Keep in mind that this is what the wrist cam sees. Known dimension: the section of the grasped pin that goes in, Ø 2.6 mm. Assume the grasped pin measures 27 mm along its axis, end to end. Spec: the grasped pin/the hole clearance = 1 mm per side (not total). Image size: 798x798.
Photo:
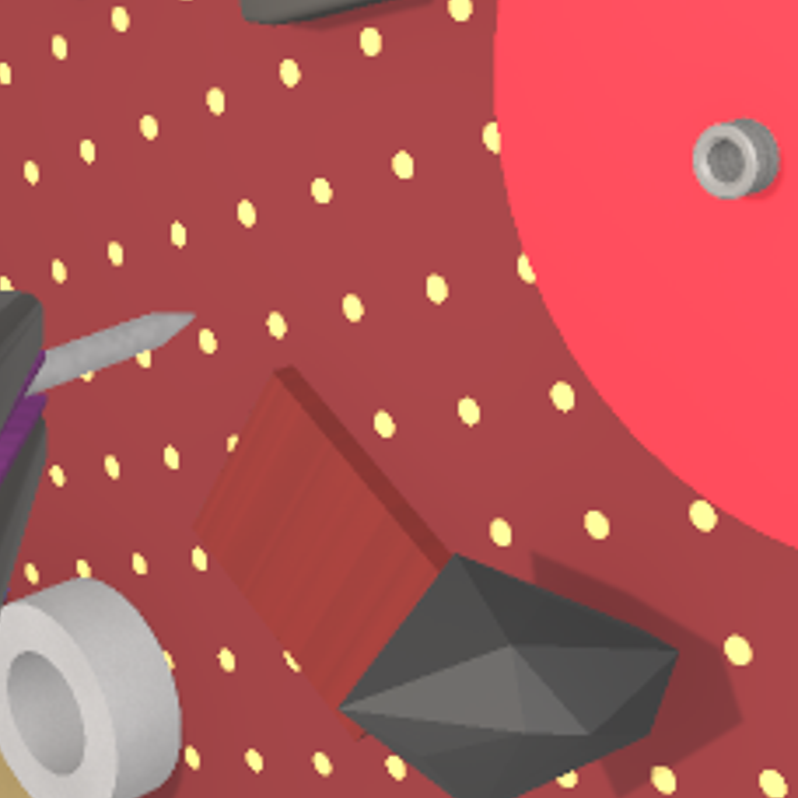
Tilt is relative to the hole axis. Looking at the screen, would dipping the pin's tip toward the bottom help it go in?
Yes

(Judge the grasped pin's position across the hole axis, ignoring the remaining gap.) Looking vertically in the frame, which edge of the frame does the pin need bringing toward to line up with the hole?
The top edge

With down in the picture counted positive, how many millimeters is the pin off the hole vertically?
0.6 mm
